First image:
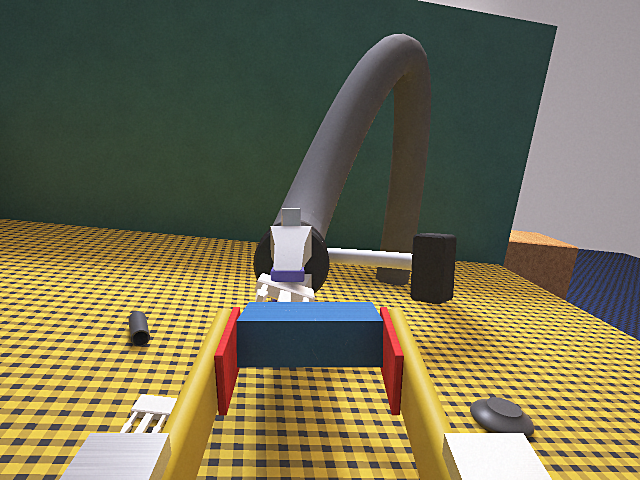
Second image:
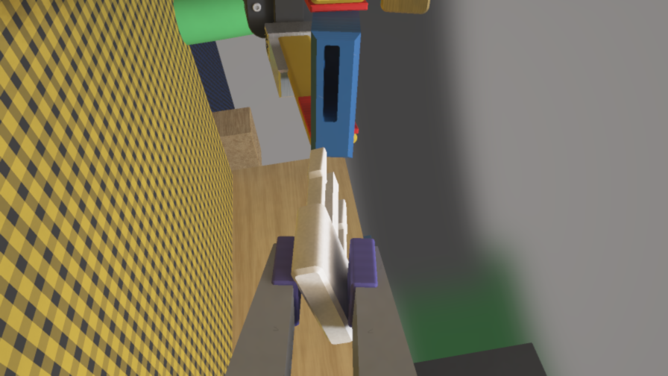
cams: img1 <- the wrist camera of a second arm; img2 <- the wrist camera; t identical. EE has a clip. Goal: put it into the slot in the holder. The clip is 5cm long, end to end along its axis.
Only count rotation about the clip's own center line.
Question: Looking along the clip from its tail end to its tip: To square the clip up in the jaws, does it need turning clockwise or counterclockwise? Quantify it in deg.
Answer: Clockwise, 18°
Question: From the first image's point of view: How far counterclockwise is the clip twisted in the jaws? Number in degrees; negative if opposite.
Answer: -18
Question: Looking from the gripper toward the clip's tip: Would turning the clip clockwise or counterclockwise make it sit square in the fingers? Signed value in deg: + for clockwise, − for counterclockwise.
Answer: 18
